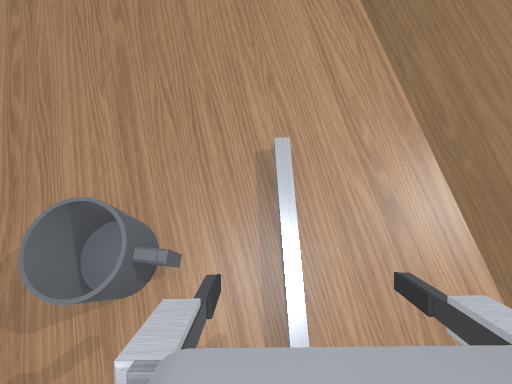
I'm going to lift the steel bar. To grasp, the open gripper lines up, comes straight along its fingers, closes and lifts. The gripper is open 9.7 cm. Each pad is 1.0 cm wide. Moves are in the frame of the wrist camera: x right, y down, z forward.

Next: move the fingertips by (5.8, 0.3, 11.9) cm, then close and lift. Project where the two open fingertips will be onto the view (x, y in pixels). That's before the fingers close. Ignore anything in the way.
(295, 247) and (395, 246)

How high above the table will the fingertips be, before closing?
1.2 cm

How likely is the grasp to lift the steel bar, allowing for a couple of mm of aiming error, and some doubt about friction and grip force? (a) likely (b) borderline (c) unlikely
c
